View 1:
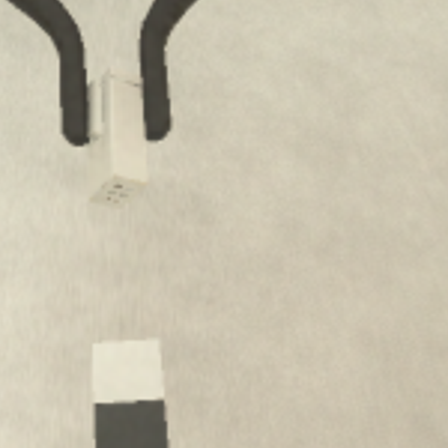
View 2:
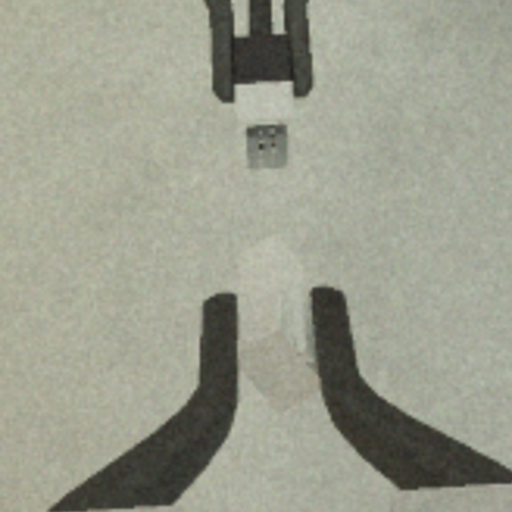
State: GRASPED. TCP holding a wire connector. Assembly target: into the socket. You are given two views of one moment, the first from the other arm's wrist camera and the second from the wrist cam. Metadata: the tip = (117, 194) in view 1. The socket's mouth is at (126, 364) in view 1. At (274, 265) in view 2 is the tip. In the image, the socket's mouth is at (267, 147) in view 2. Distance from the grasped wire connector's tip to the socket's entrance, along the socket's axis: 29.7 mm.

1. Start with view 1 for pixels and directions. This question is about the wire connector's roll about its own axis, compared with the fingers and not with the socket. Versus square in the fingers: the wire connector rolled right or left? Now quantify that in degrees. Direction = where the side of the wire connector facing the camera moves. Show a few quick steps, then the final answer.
Across its tip, its midline runs from (100, 189) to (135, 198)
Square in the fingers, that would run from (97, 194) to (137, 193)
So it's rolled about 31° right
Answer: right, 31 degrees
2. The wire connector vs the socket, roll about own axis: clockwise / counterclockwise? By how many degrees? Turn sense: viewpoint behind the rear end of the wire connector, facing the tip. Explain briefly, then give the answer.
Across its tip, its midline runs from (100, 189) to (135, 198)
Matched to the socket, that would run from (97, 194) to (137, 193)
So it's rolled about 31° counterclockwise
Answer: counterclockwise, 31 degrees
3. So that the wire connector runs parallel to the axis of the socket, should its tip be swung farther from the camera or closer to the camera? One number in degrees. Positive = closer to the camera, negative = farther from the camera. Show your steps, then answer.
Tip at (117, 194)
20 mm back along its center line: (114, 94)
If it were straight, that would be at (112, 110)
The difference has a component of 17.0 px closer to the camera
At about 4.26 px/mm, that's 17.0 / 4.26 = 4.0 mm
Its rear end leans asin(4.0 / 20) = 12° that way, so its tip points farther from the camera
Answer: 12
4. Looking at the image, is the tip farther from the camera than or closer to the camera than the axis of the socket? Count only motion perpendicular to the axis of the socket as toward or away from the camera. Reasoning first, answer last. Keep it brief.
View 1: tip at (117, 194), socket at (126, 364)
View 2: tip at (274, 265), socket at (267, 147)
Let g be the gap along the axis, d the offset away from view 1's camera, and s the offset to the right in view 1
s ≈ 0.2 mm
In view 1 it looks 27.0 mm out along the axis: 0.84 g - 0.55 d = 27.0
In view 2 it looks 16.3 mm out along the axis: 0.65 g + 0.76 d = 16.3
Solving: g = 29.6 mm, d = -3.9 mm
Answer: closer
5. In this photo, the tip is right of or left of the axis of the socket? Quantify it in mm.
right, 0.2 mm
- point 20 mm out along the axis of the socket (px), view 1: (120, 256)
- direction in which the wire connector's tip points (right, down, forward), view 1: [0.05, 0.83, -0.55]
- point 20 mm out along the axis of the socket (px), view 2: (273, 235)
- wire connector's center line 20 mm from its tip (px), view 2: (278, 364)
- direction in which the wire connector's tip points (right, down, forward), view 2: [-0.01, -0.35, 0.94]
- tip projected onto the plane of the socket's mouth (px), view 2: (265, 128)
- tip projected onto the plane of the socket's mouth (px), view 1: (127, 348)
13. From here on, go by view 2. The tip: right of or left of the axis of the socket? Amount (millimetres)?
left, 0.1 mm
